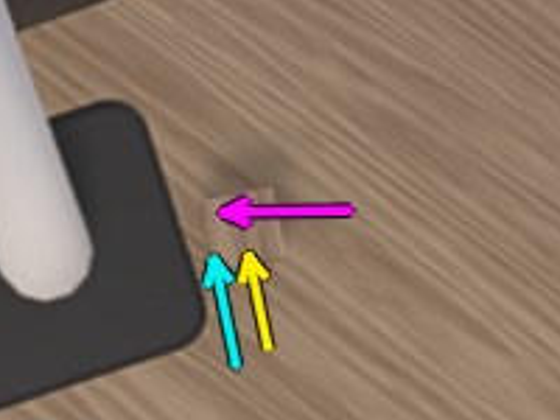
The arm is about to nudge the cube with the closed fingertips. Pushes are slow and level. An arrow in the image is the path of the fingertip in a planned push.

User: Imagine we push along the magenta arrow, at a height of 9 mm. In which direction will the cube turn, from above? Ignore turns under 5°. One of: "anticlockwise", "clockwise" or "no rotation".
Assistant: anticlockwise

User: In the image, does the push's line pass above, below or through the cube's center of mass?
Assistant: Above it

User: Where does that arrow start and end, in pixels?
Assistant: From [349, 210] to [224, 212]
